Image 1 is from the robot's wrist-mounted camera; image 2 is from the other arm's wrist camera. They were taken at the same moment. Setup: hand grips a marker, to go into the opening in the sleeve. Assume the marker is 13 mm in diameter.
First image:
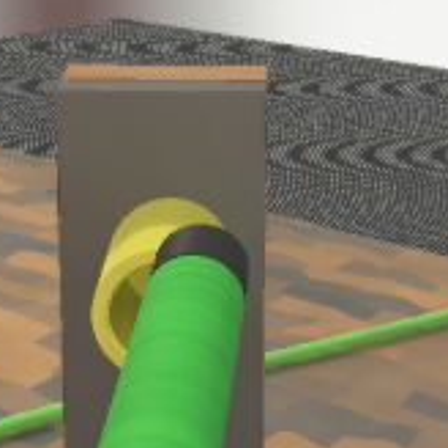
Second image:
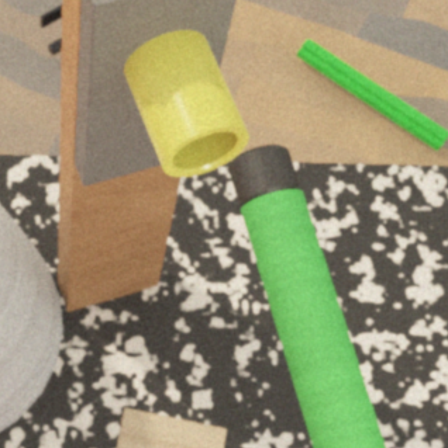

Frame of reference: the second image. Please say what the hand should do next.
Tilt the marker's tail end 6° to the right and 6° nearer to the camera, pivoting on its leading end. Move the marker 9.6 mm to the left and 8.5 mm further from the camera. Then slide it straight in.
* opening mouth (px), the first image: (160, 316)
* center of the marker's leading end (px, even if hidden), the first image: (202, 264)
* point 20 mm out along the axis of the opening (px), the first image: (151, 372)
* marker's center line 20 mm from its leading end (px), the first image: (186, 337)
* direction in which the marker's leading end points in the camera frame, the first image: [0.02, -0.35, 0.93]
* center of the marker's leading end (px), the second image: (257, 155)
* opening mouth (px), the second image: (205, 152)
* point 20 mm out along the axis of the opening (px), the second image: (239, 230)
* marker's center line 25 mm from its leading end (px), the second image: (292, 267)
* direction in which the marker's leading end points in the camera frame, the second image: [-0.23, -0.93, 0.30]
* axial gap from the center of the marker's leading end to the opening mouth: 9.4 mm
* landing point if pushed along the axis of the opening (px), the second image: (240, 118)
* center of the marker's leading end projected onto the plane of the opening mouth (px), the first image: (205, 242)
